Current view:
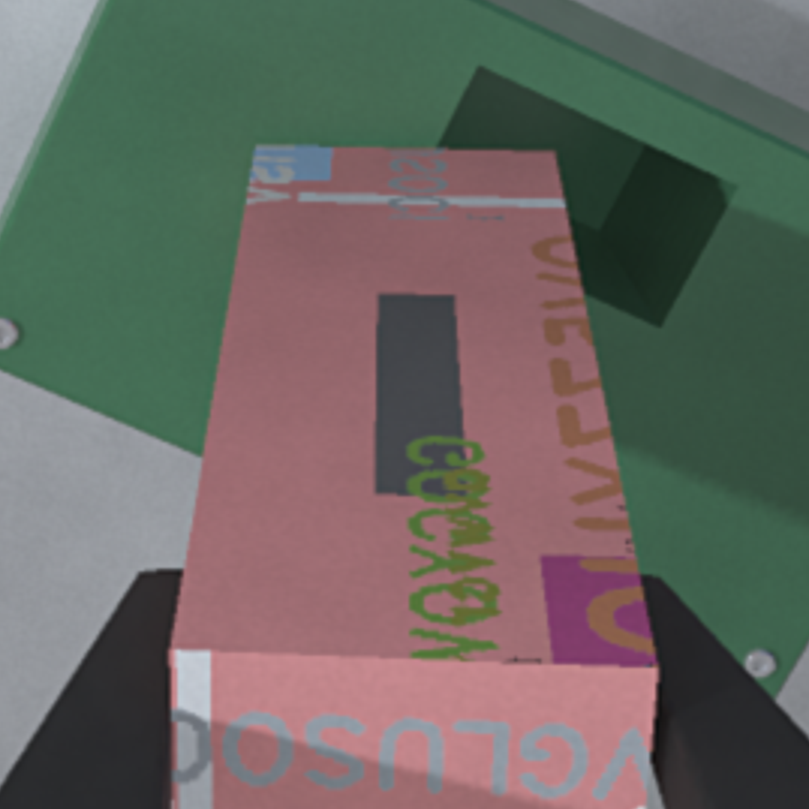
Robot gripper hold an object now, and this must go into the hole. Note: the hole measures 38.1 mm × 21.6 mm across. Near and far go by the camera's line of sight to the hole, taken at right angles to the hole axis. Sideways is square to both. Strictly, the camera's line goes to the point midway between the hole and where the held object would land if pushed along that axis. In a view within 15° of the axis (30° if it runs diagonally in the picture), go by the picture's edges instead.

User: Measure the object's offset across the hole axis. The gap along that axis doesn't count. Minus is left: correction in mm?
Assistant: 21.3 mm
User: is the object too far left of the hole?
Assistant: yes
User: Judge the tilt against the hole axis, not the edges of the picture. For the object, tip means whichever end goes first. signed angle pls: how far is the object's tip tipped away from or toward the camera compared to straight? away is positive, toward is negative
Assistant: -5°
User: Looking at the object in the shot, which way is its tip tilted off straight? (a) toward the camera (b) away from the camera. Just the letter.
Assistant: a
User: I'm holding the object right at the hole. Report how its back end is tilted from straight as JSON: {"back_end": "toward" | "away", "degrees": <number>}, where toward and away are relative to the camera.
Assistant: {"back_end": "away", "degrees": 5}
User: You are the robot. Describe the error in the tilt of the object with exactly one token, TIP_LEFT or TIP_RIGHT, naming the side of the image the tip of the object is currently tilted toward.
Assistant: TIP_RIGHT
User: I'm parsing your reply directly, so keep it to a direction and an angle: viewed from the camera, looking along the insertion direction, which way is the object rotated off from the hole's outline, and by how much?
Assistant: counterclockwise 25°
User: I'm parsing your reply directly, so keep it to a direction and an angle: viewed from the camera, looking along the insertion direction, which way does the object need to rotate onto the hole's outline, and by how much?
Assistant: clockwise 25°
